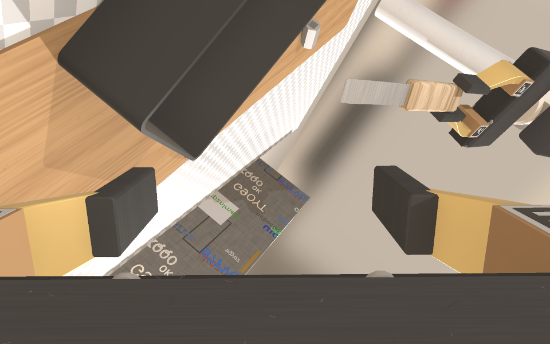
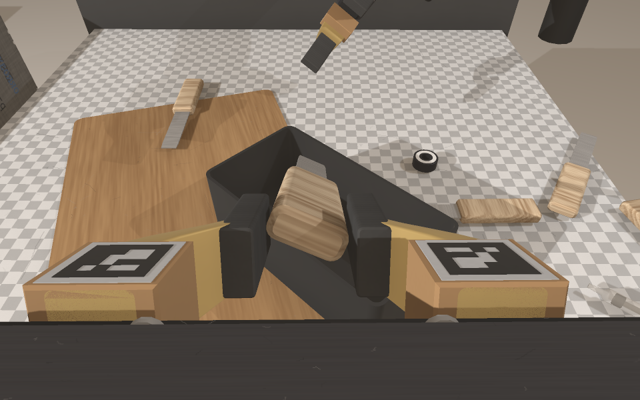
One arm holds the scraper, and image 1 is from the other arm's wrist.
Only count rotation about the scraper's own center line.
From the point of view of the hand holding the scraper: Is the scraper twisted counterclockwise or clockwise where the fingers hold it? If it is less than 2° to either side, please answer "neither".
Clockwise
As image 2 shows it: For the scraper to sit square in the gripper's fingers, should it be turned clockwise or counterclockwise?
Counterclockwise
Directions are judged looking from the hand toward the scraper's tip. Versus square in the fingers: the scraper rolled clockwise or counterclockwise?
Clockwise
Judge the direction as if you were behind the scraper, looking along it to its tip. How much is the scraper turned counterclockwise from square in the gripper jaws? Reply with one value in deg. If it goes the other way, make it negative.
-24
